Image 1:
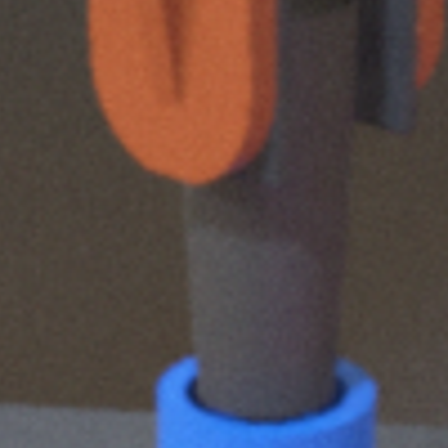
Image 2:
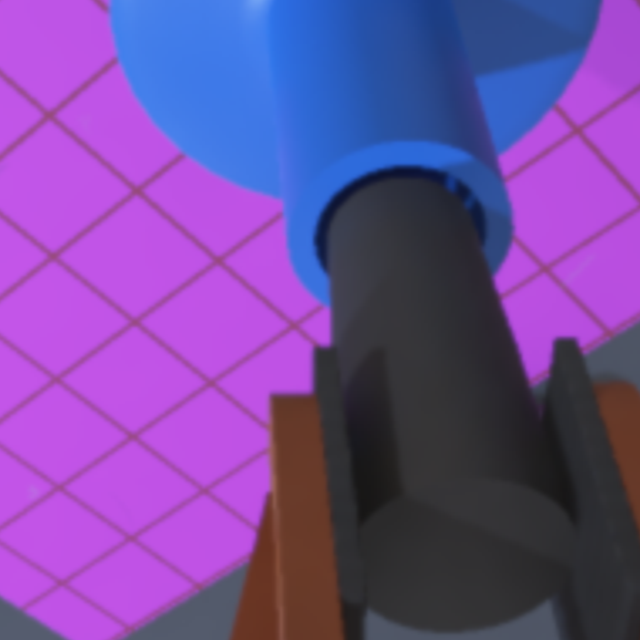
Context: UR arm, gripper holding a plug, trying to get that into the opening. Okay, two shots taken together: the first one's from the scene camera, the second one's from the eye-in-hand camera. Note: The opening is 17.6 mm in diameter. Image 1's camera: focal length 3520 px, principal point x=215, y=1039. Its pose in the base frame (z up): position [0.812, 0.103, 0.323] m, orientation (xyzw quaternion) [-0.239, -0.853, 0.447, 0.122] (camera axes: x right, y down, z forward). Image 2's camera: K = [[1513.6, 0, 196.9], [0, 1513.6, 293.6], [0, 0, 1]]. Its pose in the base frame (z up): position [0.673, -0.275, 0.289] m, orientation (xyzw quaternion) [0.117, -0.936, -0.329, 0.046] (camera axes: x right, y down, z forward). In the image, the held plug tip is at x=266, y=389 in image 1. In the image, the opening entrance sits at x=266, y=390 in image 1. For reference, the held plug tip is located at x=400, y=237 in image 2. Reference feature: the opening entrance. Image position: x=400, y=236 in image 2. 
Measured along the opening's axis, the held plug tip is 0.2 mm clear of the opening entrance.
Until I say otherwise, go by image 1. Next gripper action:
It's lined up and straight, so guide it straight in.

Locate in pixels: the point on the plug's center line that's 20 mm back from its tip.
x=266, y=209

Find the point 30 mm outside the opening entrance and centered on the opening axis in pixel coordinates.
x=267, y=116

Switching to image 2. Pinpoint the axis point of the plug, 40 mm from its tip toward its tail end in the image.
x=456, y=534

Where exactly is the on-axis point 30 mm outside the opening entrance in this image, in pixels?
x=439, y=445

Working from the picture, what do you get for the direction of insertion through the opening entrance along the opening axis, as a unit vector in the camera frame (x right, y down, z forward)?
[-0.01, -0.63, 0.78]

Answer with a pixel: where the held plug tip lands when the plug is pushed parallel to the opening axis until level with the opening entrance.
x=400, y=236

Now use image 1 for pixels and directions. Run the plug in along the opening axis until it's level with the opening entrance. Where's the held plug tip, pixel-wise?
x=266, y=390
